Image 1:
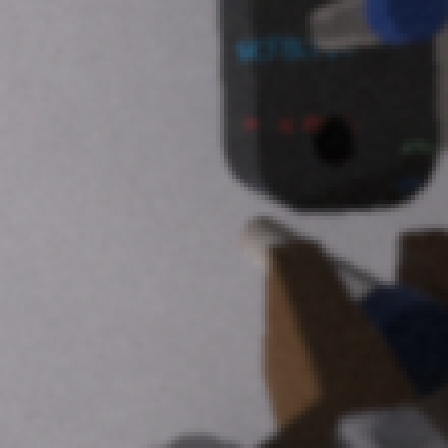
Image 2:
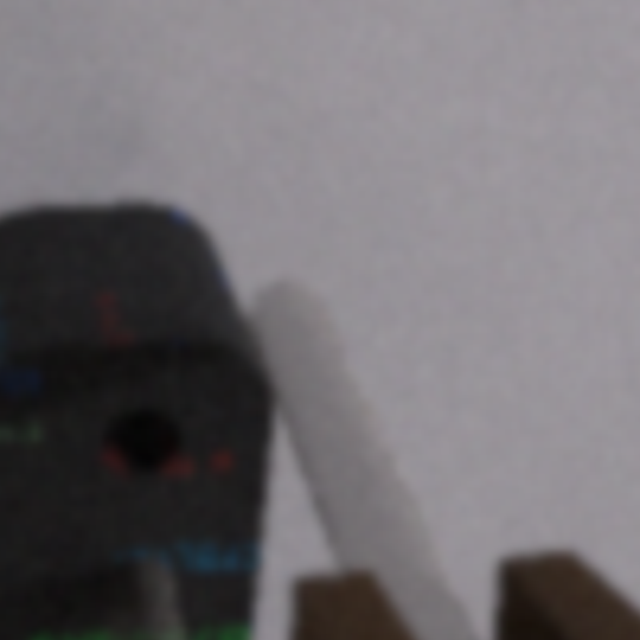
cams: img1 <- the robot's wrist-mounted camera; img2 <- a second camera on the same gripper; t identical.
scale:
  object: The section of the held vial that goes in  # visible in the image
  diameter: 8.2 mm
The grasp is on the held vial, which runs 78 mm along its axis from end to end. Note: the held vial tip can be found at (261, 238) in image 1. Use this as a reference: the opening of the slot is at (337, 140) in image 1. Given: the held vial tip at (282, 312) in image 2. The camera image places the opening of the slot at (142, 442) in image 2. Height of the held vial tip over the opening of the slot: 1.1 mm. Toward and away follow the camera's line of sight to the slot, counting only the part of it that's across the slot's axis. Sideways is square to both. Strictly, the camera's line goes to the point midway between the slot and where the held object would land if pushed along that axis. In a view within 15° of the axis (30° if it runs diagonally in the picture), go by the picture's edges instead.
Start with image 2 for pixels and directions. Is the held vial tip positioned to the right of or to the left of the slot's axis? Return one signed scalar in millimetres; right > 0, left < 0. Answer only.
18.8
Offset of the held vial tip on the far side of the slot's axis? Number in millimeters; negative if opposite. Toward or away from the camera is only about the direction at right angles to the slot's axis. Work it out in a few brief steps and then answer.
Image 2: tip at (282, 312), slot at (142, 442)
Image 1: tip at (261, 238), slot at (337, 140)
Let g be the gap along the axis, d the offset away from image 2's camera, and s the offset to the right in image 2
s ≈ 18.8 mm
In image 2 it looks -10.1 mm out along the axis: 0.56 g + 0.83 d - 0.08 s = -10.1
In image 1 it looks -10.1 mm out along the axis: 0.28 g - 0.47 d - 0.83 s = -10.1
Solving: g = 1.1 mm, d = -11.1 mm
Answer: -11.1
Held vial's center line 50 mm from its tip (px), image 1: (341, 294)
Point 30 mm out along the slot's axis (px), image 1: (393, 149)
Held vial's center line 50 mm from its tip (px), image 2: (409, 614)
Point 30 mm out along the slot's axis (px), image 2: (179, 615)
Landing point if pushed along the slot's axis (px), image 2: (280, 307)
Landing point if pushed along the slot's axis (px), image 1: (260, 237)
